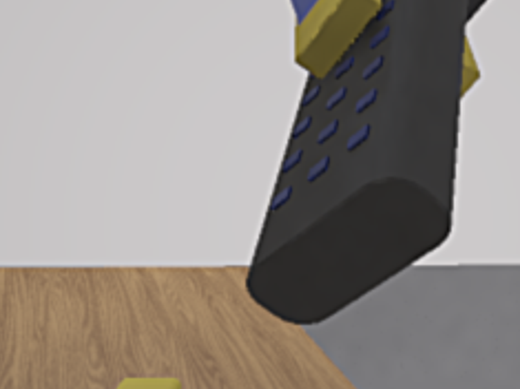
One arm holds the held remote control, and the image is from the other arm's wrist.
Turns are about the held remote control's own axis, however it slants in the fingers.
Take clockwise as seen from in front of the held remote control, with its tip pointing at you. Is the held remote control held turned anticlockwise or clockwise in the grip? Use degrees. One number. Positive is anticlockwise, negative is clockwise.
-6
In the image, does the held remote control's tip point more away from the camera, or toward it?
toward
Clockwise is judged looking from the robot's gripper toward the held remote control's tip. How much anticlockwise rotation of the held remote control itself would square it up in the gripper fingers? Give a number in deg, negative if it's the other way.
-6
